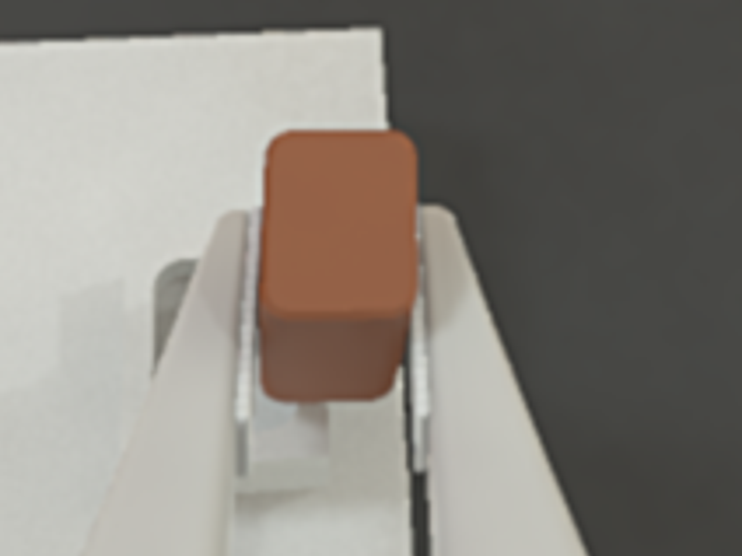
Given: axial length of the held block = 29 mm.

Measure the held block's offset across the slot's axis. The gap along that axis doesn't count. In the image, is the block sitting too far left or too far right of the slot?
Right
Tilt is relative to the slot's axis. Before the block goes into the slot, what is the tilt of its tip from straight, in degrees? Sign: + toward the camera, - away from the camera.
-3°
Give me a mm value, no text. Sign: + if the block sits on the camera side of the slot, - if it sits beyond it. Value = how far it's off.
-0.8
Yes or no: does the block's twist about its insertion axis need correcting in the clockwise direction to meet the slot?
No
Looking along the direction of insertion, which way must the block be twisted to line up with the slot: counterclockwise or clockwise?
counterclockwise
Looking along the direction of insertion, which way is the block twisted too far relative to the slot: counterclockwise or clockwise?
clockwise
